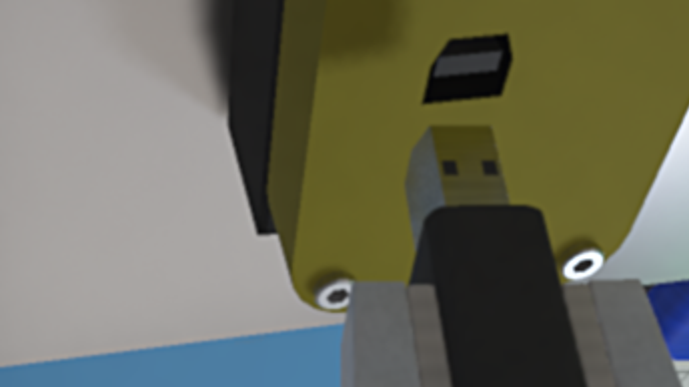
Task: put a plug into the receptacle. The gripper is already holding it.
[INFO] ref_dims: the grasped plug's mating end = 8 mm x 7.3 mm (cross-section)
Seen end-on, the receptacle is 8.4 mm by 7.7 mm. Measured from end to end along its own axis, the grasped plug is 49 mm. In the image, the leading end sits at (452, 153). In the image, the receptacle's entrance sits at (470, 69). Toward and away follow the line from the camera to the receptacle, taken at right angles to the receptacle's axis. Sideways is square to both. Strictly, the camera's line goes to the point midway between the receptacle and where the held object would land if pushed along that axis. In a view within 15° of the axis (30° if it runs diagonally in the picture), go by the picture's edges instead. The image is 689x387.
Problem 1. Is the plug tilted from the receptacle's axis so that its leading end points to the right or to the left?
right

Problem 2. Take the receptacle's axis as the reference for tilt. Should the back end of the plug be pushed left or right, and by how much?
Right, 7°

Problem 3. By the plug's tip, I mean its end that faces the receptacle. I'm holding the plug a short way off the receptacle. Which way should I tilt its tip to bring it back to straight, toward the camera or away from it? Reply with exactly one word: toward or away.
toward

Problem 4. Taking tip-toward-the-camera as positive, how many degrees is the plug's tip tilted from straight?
-5 degrees
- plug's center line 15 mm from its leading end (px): (477, 276)
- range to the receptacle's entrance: 11.9 cm
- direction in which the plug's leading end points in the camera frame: [-0.03, -0.84, 0.55]
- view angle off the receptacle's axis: 45°
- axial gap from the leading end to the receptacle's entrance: 9.5 mm
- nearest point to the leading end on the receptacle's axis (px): (500, 136)
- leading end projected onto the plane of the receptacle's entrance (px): (424, 85)
